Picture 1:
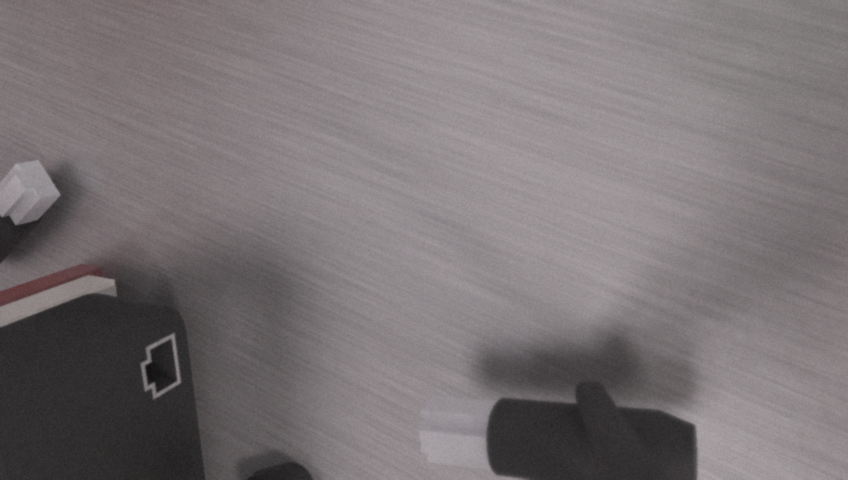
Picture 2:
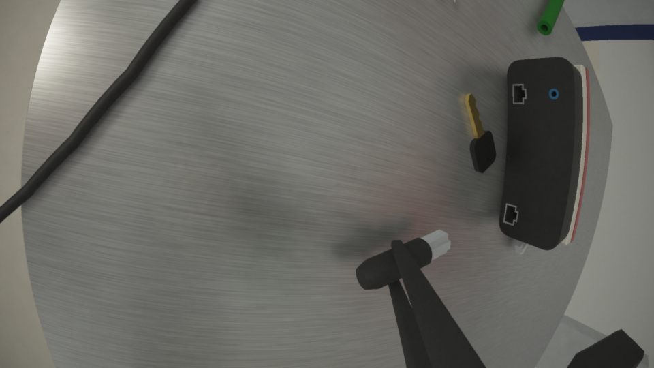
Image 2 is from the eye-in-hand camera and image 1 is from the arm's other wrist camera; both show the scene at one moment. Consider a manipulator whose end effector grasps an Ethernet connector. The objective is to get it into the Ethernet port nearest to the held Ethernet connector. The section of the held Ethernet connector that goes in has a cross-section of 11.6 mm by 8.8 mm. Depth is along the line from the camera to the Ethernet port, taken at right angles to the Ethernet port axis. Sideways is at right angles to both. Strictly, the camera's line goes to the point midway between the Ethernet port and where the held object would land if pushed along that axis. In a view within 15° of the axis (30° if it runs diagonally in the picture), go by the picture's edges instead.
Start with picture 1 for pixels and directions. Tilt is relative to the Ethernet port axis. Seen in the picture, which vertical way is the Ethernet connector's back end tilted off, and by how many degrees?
Up, 7°
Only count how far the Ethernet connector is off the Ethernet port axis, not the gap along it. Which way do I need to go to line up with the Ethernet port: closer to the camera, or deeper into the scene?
Deeper into the scene.
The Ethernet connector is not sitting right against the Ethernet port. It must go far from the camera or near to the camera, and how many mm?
Far from the camera, by 0.7 mm.
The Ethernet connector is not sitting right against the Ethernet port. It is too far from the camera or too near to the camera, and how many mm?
Too near to the camera, by 0.7 mm.
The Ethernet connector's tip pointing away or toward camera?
away
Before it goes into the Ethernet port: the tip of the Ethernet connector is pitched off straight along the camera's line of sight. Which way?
Away from the lens
